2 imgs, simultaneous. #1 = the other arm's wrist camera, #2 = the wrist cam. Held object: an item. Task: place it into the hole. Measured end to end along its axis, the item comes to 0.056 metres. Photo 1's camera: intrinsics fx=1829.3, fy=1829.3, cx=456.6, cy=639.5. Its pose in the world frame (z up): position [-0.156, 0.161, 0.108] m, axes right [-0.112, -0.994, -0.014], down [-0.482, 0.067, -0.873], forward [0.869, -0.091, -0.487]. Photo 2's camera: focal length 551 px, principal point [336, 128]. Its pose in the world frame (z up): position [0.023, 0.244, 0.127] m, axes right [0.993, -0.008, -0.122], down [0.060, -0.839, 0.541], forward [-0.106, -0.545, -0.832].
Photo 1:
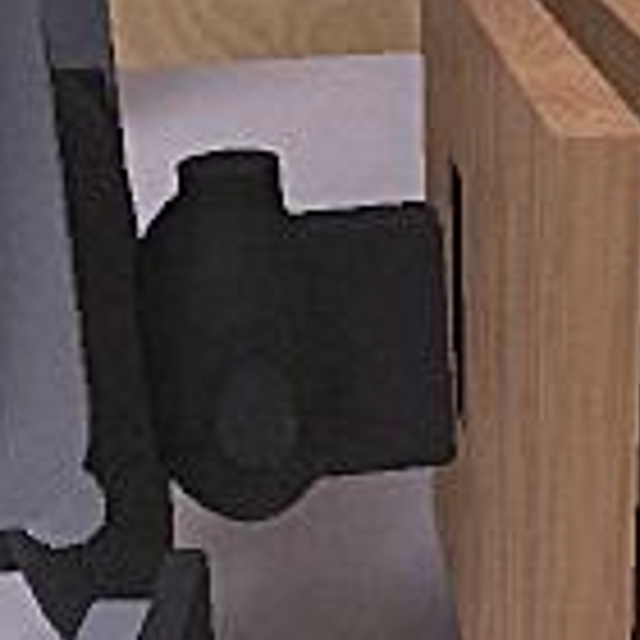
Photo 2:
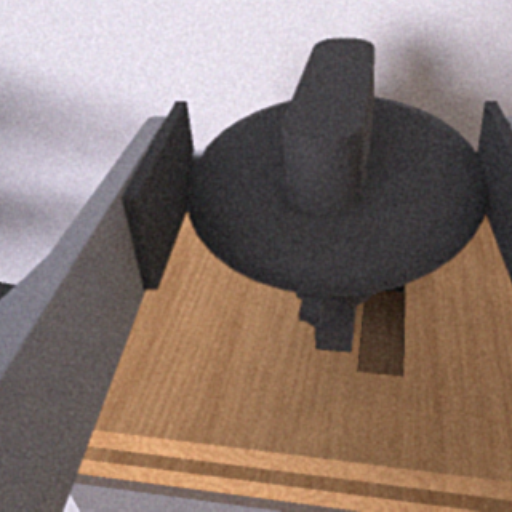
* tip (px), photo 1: [445, 333]
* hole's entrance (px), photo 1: [457, 295]
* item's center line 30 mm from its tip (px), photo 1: [136, 364]
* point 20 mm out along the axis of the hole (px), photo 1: [261, 305]
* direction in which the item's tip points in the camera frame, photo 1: [0.99, -0.11, 0.09]
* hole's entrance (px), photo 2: [383, 319]
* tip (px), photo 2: [340, 306]
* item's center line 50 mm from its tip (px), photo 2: [335, 108]
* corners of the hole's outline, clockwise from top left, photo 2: [366, 272], [406, 275], [403, 376], [357, 371]
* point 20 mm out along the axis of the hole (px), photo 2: [387, 255]
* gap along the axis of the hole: 2.3 mm
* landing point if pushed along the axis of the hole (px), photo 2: [340, 313]
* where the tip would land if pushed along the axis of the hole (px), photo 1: [468, 332]
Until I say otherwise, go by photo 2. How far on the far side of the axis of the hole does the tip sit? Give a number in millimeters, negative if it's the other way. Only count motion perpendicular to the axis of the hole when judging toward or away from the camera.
1.1
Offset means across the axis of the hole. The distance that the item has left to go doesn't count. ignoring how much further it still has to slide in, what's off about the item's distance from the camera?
it's too far
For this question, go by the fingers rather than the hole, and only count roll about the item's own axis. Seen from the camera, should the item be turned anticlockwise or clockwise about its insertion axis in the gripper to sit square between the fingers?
Anticlockwise
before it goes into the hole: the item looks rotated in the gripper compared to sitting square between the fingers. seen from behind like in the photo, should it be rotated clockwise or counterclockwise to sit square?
counterclockwise
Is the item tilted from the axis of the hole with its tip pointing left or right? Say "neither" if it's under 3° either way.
neither
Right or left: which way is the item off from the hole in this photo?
It's off to the left.
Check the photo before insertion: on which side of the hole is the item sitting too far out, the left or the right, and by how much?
The left, 9.6 mm
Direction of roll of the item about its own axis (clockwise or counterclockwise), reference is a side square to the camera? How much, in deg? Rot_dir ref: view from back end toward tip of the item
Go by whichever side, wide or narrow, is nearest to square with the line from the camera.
clockwise, 7.7°
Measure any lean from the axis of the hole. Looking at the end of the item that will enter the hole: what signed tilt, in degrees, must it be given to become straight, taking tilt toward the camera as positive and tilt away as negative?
-2.5°
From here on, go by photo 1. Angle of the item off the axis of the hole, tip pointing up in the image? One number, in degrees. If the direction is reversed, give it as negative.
2.7
